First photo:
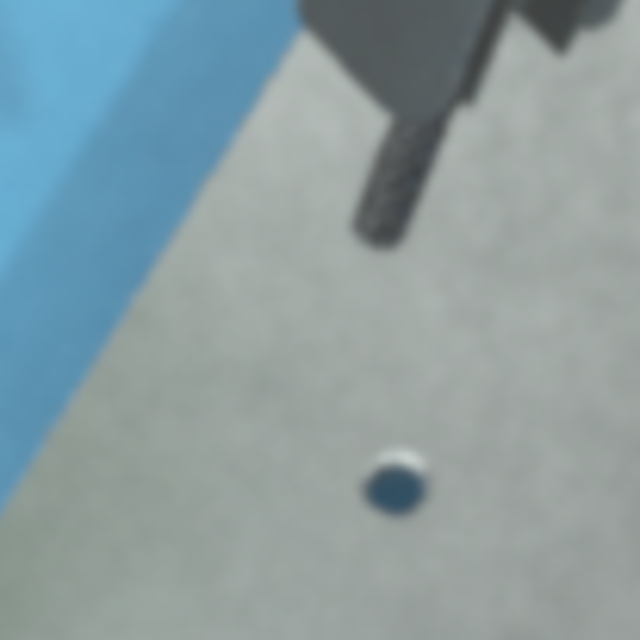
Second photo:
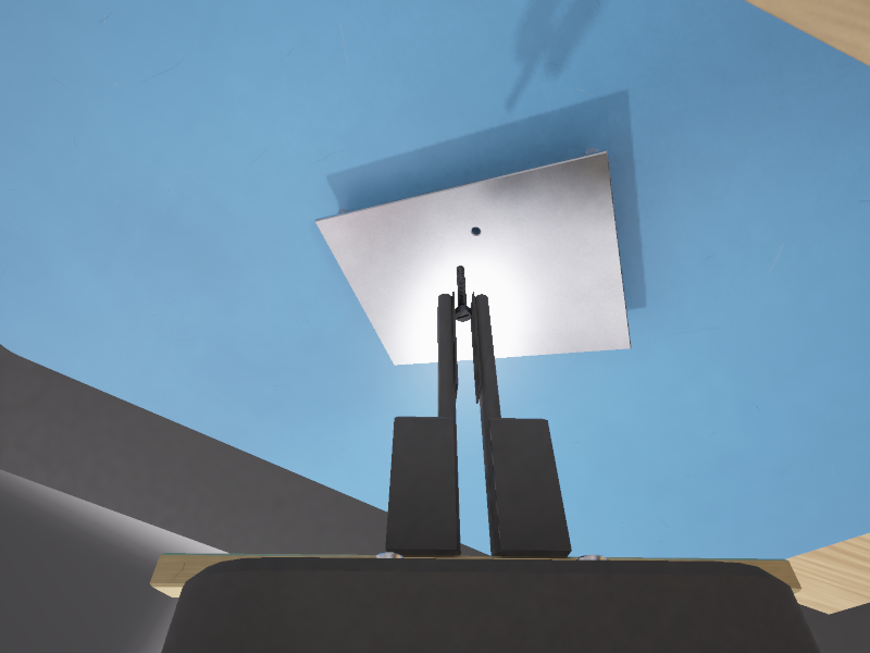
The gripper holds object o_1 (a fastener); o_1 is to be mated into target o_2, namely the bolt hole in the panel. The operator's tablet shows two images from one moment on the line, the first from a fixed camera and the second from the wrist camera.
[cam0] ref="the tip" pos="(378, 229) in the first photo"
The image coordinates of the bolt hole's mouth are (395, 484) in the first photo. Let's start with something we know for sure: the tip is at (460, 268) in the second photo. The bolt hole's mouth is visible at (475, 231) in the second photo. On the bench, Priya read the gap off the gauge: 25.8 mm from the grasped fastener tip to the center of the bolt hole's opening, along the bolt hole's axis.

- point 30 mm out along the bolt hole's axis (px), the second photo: (459, 276)
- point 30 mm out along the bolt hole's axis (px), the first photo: (389, 181)

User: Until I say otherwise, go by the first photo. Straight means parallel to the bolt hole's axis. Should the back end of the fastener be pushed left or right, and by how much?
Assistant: Left, 15°

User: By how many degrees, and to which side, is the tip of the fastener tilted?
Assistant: 15° to the left
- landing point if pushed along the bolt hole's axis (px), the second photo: (474, 230)

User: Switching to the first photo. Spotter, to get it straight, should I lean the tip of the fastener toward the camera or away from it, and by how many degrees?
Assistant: Away from the camera, 5°

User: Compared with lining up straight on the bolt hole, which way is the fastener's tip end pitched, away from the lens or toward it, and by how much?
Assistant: Toward the lens, 5°
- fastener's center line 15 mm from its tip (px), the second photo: (462, 298)
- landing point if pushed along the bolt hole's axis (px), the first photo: (384, 487)
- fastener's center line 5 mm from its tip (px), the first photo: (401, 169)
